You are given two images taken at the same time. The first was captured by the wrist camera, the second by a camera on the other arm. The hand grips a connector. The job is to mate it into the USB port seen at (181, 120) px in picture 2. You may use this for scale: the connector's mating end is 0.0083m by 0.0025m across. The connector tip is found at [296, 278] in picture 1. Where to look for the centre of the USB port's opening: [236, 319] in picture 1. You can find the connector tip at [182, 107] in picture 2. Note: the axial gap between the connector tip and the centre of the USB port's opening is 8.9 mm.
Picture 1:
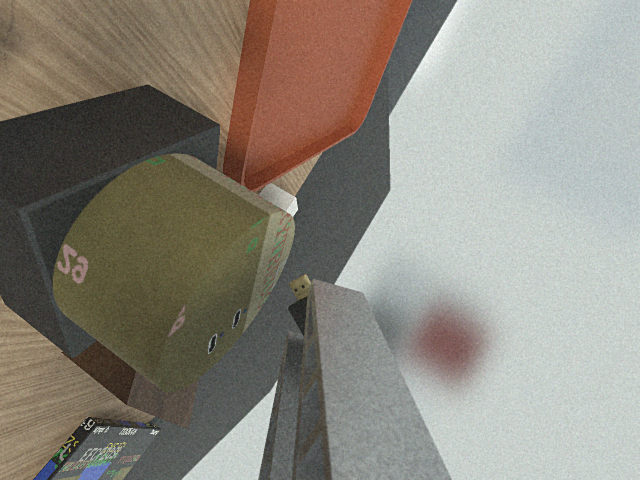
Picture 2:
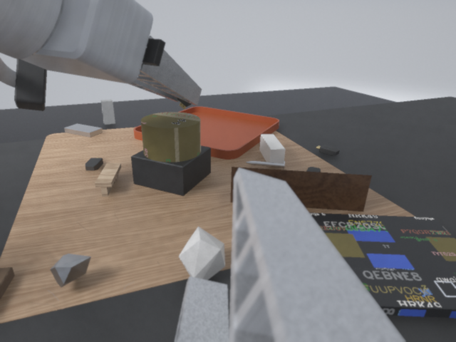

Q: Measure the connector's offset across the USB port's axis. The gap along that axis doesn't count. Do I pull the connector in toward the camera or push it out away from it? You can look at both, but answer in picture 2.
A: Pull it in toward the camera, 22.0 mm.

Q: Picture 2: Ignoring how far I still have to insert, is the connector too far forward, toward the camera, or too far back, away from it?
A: It's too far back.
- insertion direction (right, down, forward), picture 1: [-0.84, -0.50, 0.20]
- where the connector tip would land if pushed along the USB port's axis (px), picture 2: [182, 115]

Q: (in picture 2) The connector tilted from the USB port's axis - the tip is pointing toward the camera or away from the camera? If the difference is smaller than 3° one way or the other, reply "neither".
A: away

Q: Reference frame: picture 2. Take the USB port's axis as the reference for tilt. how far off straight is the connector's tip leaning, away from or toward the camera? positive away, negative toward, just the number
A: +27°

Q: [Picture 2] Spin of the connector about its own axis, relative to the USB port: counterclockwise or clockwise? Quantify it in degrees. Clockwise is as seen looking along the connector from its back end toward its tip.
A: Can't tell exactly from this view: somewhere between 19° clockwise and 10° counterclockwise. A closer look or another angle would help.
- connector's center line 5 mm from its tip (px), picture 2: [183, 103]
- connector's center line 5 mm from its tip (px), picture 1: [304, 291]
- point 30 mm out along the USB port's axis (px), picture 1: [313, 371]
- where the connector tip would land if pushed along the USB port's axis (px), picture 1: [275, 265]
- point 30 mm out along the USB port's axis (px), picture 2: [181, 91]

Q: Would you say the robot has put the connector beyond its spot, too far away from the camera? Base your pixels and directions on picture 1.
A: Yes

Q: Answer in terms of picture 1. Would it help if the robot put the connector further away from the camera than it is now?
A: No

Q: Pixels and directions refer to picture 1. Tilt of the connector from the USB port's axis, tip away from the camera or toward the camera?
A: toward

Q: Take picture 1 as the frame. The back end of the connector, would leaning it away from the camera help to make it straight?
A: No
